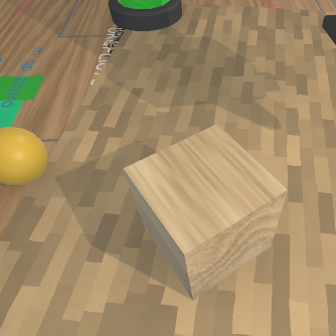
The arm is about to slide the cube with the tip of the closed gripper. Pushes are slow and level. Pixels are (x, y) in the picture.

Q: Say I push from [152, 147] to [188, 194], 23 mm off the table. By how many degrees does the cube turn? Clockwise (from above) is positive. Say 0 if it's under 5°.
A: 0
